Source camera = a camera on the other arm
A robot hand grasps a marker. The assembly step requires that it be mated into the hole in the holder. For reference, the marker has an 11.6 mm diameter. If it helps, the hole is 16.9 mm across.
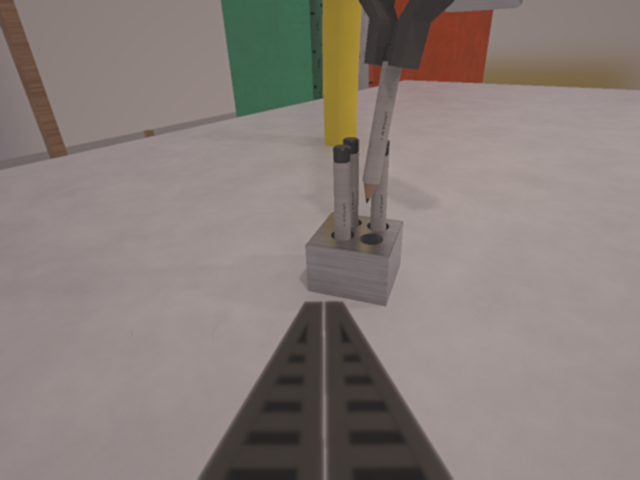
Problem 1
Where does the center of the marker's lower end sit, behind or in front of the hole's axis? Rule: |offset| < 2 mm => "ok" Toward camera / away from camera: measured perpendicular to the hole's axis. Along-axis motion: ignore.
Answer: behind
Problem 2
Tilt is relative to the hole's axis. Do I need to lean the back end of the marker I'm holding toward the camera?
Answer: Yes.
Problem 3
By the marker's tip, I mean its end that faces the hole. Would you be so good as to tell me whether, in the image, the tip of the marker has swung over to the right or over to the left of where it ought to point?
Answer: It has swung 9° over to the left.
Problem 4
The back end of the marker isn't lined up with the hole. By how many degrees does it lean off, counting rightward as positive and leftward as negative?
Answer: +9°
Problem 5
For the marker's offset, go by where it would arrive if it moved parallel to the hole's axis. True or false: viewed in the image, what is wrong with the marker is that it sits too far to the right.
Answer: False
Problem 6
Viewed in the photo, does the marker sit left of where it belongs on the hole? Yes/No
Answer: Yes
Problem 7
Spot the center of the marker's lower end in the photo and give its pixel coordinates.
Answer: [366, 203]
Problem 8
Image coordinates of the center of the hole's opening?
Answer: [371, 239]
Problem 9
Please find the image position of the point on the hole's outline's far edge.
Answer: [371, 233]
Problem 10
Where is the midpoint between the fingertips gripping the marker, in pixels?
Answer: [390, 66]
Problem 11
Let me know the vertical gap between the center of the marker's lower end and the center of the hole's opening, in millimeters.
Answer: 25.6
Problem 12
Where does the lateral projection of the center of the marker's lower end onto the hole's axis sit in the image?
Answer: [372, 205]
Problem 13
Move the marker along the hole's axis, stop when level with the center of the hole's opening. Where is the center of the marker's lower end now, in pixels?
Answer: [366, 236]
